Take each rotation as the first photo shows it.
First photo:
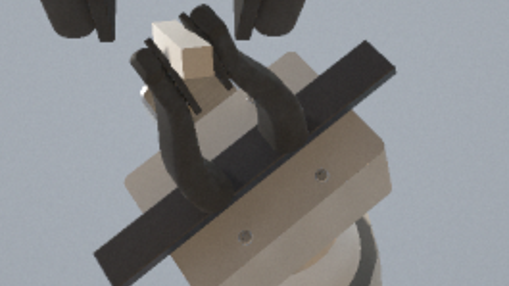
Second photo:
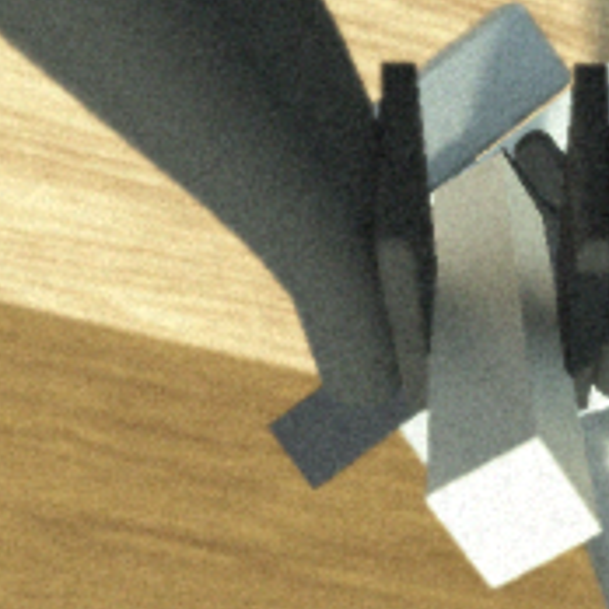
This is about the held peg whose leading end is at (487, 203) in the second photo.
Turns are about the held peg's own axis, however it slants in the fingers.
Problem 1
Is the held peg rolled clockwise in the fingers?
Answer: Yes
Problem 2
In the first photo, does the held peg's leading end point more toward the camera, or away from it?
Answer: Toward
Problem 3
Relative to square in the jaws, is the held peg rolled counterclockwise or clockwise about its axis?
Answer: Clockwise
